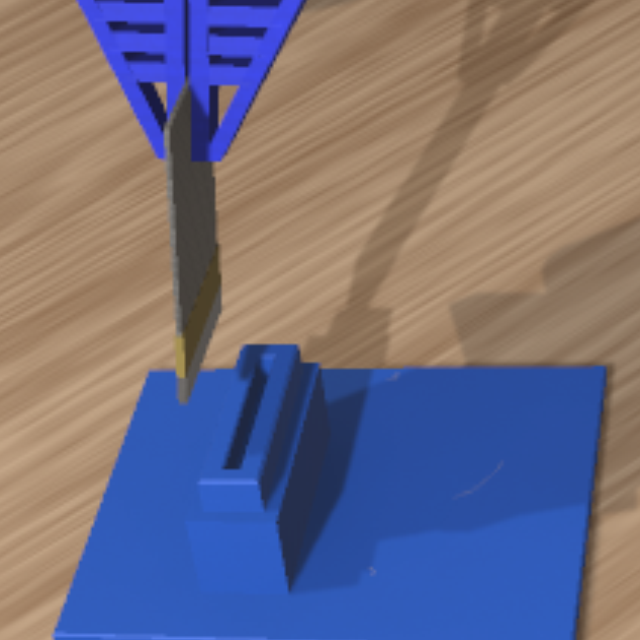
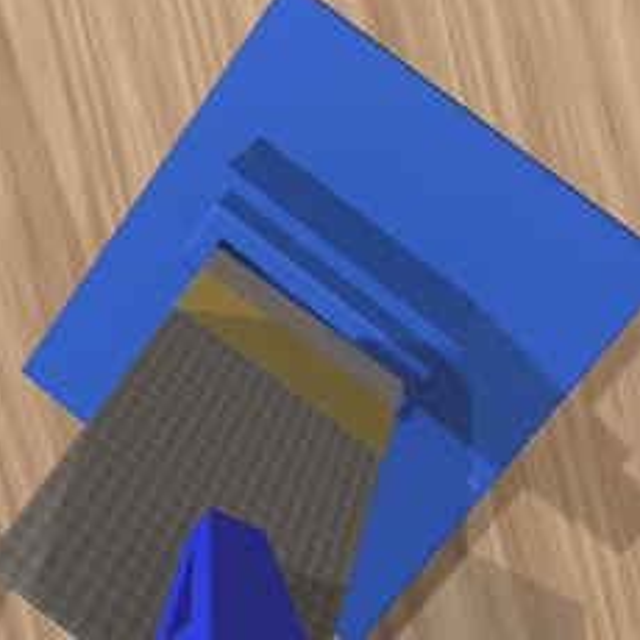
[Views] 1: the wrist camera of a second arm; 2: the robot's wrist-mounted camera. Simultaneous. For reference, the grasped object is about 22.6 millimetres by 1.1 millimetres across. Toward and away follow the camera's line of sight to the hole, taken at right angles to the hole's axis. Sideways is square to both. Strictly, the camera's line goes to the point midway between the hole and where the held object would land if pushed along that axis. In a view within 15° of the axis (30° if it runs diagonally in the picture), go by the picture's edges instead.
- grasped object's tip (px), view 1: (201, 354)
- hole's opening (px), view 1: (249, 410)
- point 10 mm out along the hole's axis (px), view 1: (238, 348)
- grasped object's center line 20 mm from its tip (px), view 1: (193, 219)
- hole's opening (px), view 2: (301, 314)
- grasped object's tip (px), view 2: (306, 317)
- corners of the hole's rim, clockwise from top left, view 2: (221, 240), (394, 376), (383, 391), (211, 254)
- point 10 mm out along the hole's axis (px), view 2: (274, 360)
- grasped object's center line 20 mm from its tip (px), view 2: (237, 461)
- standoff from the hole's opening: 9.0 mm
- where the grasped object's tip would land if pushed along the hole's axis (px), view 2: (329, 280)
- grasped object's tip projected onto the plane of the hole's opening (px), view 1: (211, 409)
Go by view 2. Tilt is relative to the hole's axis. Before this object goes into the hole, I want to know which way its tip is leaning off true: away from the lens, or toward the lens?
Toward the lens
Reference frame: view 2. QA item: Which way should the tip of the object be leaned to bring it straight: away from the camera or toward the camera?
The tip should be leaned 6° away from the camera.
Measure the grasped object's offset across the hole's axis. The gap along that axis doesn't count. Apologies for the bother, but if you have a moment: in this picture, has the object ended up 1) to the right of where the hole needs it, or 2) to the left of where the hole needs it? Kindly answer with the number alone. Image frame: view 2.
1
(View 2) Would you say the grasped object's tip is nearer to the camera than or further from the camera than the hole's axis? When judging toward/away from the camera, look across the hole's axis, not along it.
nearer
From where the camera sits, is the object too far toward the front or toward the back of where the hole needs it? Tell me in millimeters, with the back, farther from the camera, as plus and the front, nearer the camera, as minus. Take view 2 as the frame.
-5.2 mm
